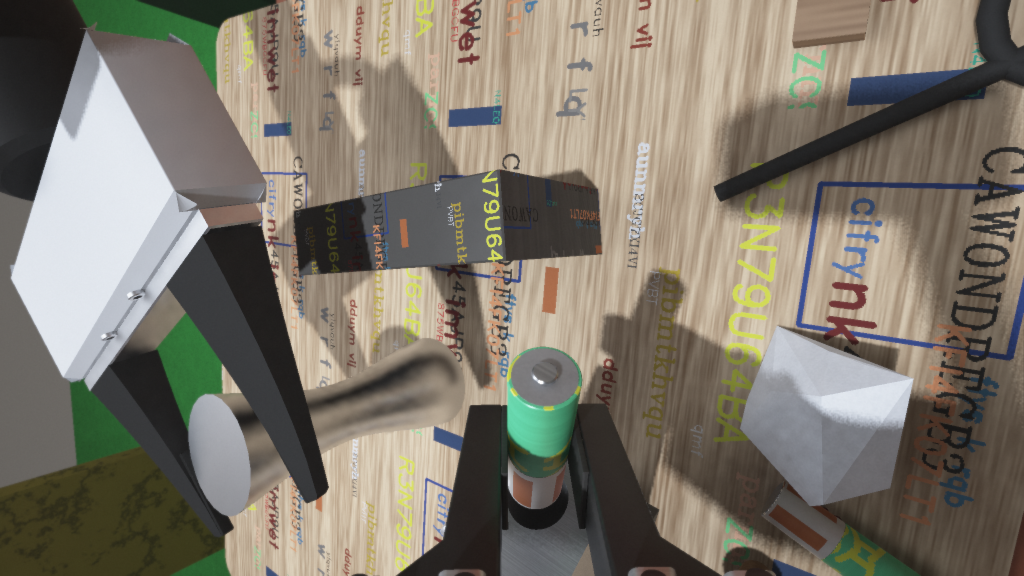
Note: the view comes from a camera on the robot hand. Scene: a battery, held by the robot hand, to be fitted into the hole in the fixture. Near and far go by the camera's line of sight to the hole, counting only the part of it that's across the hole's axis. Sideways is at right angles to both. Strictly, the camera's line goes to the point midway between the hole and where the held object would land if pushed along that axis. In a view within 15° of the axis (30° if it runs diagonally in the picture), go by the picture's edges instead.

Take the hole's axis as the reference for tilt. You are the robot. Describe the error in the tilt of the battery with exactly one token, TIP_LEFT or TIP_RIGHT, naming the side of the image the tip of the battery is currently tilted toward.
TIP_LEFT
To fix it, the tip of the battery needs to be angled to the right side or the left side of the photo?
It needs to be angled to the right side.
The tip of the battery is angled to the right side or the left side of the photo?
It is angled to the left side.
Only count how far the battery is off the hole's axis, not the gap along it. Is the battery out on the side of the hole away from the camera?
Yes
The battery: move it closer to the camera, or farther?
Closer
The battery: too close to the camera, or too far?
Too far
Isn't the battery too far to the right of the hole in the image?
Yes
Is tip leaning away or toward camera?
away
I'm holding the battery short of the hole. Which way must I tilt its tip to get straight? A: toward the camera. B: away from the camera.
A
